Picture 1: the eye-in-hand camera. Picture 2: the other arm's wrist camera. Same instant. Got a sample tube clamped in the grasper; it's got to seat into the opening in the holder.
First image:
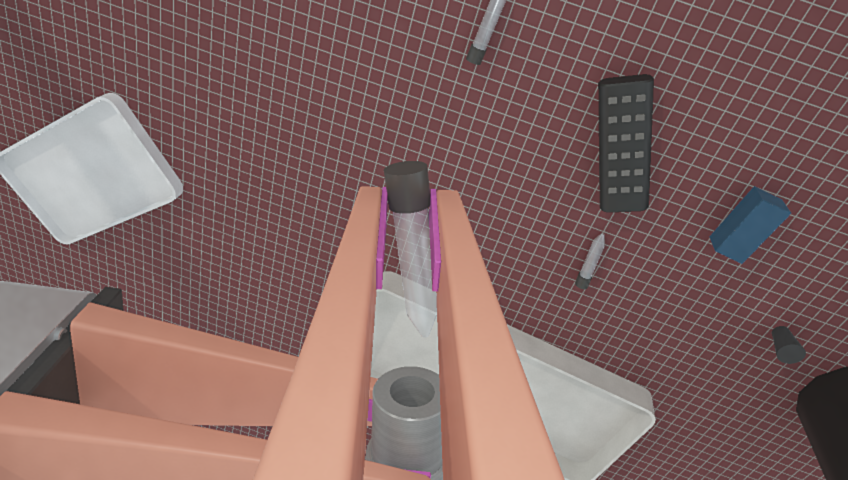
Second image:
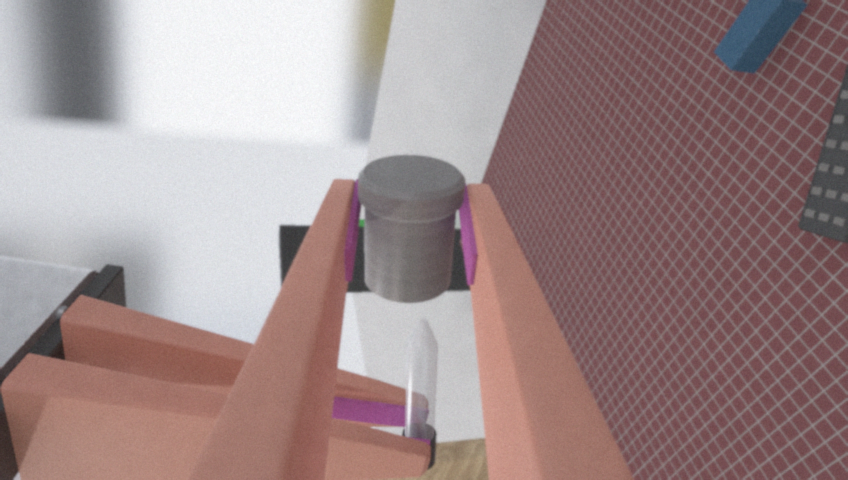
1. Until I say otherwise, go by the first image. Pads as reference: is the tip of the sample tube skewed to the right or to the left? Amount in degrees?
9° right
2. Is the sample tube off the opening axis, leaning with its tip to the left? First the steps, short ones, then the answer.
Tip at (425, 335)
30 mm back along its center line: (413, 233)
If it were straight, that would be at (432, 234)
The difference has a component of 19.0 px to the left
At about 4.1 px/mm, that's 19.0 / 4.1 = 4.6 mm
Its back end leans asin(4.6 / 30) = 9° that way, so its tip points to the right
=> no
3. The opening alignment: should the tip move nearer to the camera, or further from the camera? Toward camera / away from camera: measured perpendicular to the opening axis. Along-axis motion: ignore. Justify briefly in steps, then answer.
The first image: tip at (425, 335), opening at (412, 390)
The second image: tip at (423, 320), opening at (407, 279)
Let g be the gap along the axis, d the offset away from the first image's camera, and s the offset to the right in the first image
s ≈ 2.5 mm
In the first image it looks 14.5 mm out along the axis: 0.75 g + 0.66 d - 0.01 s = 14.5
In the second image it looks 4.7 mm across the axis (right is positive): 1.0 d - 0.08 s = 4.7
Solving: g = 15.1 mm, d = 4.9 mm
=> nearer
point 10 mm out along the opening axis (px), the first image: (414, 361)
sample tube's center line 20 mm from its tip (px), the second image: (421, 383)
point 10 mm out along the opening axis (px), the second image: (406, 311)
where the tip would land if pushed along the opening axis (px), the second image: (426, 273)
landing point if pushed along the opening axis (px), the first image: (422, 379)
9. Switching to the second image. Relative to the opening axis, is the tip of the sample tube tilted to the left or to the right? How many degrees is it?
1° left
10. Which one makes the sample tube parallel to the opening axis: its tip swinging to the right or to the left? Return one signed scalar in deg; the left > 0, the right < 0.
-1
